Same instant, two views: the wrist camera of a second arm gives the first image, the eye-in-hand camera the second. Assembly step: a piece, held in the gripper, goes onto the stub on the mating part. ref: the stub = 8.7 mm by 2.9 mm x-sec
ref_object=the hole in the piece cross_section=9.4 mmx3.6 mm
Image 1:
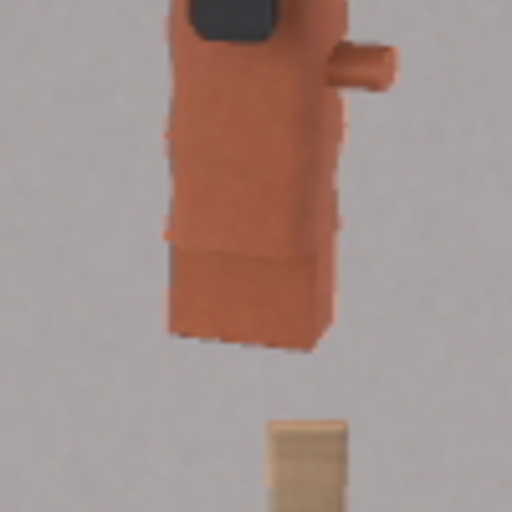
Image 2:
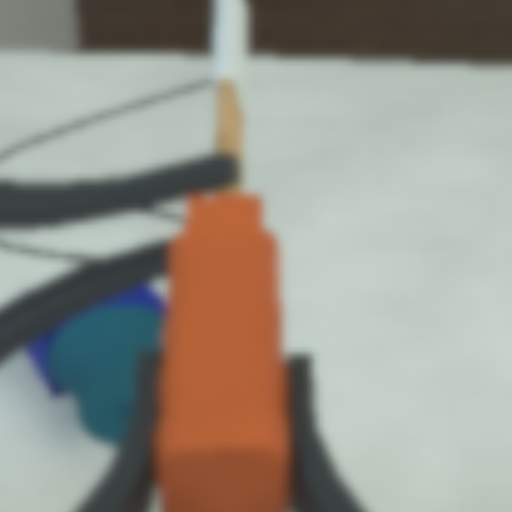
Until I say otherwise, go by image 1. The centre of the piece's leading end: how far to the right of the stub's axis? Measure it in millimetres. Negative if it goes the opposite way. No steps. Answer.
-6
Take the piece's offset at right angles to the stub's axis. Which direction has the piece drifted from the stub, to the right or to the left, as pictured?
It has drifted to the left.
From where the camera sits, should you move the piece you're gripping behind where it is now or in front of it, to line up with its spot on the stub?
In front
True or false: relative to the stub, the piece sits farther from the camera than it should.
True
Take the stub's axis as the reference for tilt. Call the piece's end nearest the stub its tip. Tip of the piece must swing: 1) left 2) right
2
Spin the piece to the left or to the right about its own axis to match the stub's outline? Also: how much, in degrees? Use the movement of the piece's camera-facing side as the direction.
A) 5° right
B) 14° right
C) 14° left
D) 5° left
B
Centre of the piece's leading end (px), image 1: (251, 328)
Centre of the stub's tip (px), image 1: (307, 424)
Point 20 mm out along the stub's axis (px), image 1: (307, 248)
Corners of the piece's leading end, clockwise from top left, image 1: (194, 304), (334, 321), (311, 354), (165, 336)
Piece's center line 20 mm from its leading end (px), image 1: (255, 147)
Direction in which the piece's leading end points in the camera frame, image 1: [-0.03, 0.88, 0.48]
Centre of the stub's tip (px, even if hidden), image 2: (227, 256)
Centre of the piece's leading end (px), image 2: (225, 247)
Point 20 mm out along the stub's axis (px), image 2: (226, 320)
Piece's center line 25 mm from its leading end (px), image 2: (224, 340)
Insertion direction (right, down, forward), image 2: [0.01, -0.50, 0.86]
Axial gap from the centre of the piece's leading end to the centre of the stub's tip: 10 mm
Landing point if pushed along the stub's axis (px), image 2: (226, 216)
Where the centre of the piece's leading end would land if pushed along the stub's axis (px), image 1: (252, 418)
